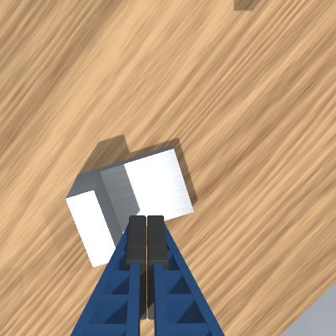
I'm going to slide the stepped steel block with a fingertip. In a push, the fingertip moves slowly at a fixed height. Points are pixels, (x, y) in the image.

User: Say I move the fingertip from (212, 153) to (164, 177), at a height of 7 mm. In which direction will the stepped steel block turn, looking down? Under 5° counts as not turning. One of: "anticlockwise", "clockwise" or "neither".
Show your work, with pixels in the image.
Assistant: In the image, it goes mostly left.
The center of mass is at (117, 204). Projected to the push's height, it's at (118, 198).
The push's line passes through the center of mass.
Pushing left, through the center of mass, slides it with almost no turn.
Answer: neither
